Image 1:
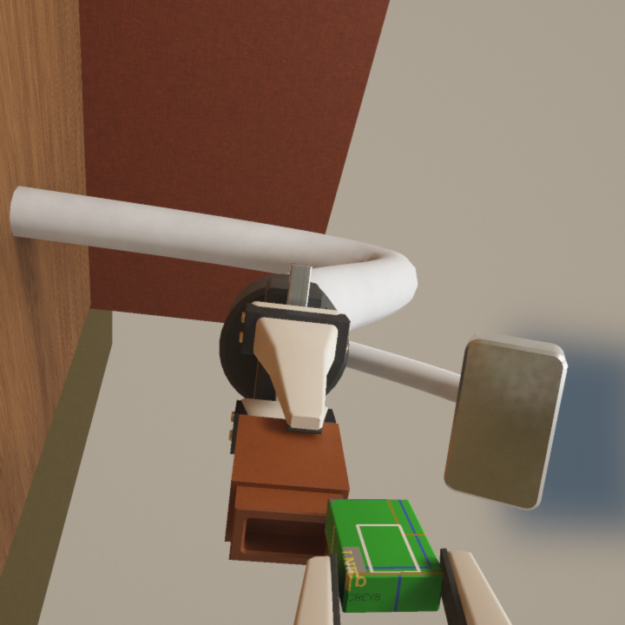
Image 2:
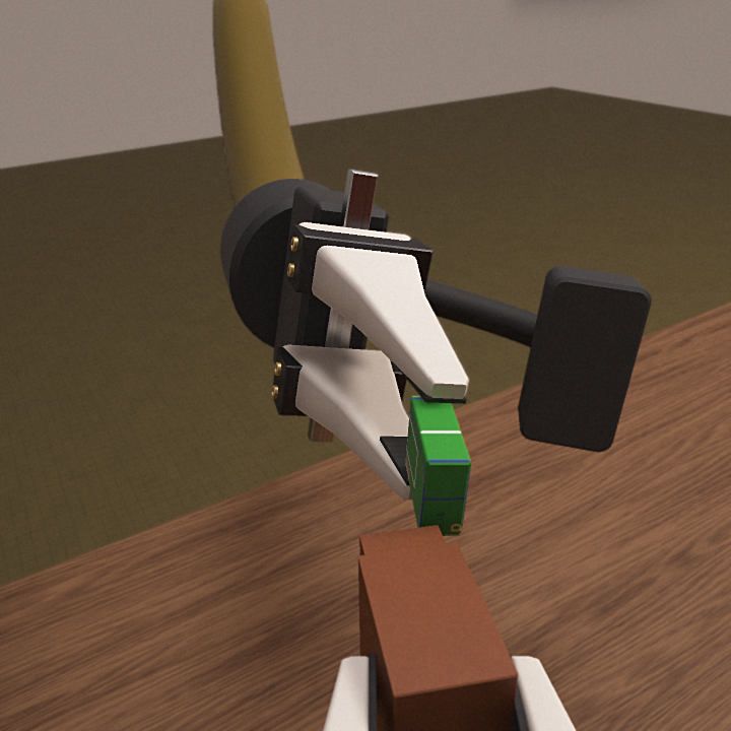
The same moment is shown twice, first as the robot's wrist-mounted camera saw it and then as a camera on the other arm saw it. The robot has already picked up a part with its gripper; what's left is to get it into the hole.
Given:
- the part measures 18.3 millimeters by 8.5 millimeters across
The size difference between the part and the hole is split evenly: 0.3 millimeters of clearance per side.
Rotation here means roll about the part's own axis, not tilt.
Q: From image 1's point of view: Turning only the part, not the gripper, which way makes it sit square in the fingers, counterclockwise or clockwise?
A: Counterclockwise
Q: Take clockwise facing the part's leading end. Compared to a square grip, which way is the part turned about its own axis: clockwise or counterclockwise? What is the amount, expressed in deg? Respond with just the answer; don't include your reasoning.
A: Counterclockwise, 7.8°
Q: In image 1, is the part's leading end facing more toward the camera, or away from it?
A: Away
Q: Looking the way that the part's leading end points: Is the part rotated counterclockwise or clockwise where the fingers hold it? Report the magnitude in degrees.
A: Clockwise, 7.8°
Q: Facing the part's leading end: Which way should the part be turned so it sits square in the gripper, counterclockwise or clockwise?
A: Clockwise
